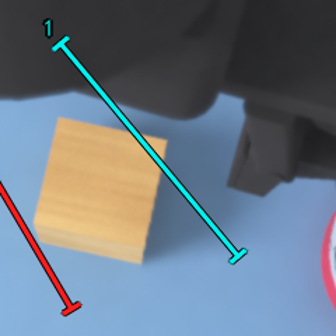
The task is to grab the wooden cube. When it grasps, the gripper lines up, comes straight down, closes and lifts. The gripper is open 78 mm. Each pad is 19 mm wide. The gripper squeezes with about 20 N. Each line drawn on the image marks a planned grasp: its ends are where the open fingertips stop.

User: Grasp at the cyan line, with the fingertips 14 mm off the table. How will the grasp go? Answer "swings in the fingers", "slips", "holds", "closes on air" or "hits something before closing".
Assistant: slips
